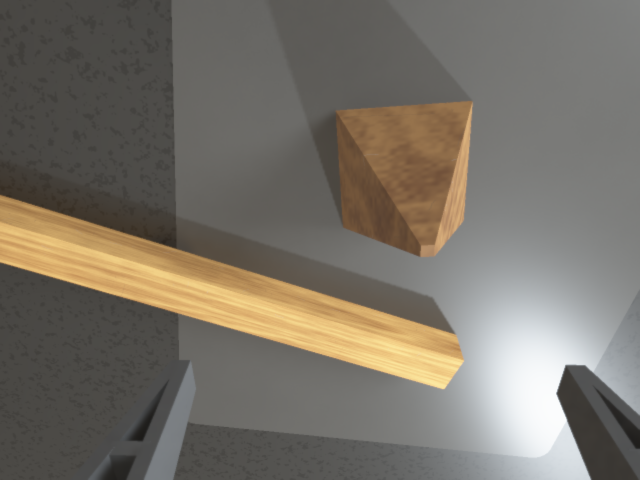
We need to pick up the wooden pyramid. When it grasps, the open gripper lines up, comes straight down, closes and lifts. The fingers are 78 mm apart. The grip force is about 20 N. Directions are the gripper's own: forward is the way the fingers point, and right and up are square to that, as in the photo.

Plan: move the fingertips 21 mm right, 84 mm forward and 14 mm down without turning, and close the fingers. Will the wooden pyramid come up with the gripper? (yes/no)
yes

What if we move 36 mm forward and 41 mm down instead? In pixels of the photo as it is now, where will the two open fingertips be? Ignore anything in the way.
[237, 383] and [484, 387]

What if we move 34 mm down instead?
[211, 473] and [527, 478]

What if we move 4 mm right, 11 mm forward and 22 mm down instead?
[230, 405] and [540, 410]
